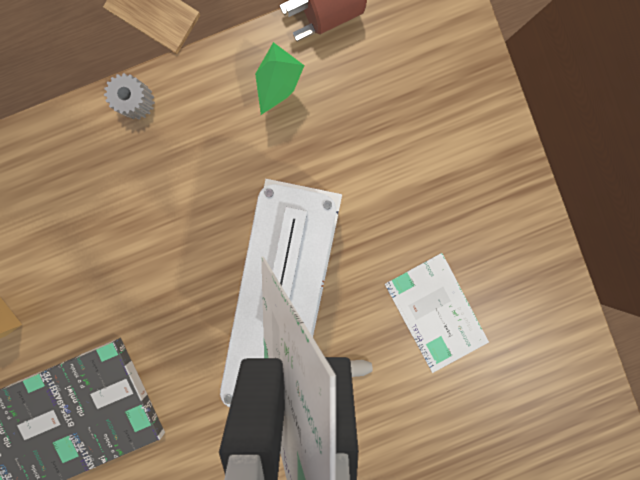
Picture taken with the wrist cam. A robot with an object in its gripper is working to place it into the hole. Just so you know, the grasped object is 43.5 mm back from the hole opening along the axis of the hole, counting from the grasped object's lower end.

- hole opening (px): (284, 269)
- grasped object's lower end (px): (264, 322)
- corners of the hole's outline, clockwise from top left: (292, 220), (295, 220), (275, 318), (273, 317)
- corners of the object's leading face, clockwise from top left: (261, 259), (263, 259), (266, 381), (264, 382)
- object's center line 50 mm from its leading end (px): (289, 397)
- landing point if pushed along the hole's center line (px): (276, 295)
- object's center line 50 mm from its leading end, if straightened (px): (235, 387)

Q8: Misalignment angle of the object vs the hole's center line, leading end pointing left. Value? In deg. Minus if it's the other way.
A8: 16

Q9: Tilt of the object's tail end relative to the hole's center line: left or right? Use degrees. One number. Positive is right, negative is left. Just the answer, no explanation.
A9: 16

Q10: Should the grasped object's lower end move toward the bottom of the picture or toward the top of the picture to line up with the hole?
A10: up

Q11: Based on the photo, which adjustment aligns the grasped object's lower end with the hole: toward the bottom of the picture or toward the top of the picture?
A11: up

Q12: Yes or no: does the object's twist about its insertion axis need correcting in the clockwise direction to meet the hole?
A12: Yes

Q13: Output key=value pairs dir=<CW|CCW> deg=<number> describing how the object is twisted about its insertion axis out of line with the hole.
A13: dir=CCW deg=13

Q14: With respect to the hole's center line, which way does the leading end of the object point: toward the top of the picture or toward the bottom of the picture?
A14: up

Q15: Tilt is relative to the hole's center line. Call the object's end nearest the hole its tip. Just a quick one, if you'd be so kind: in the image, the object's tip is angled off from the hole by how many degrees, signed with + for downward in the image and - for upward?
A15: -5°

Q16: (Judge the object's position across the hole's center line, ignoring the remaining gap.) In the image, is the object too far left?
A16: Yes
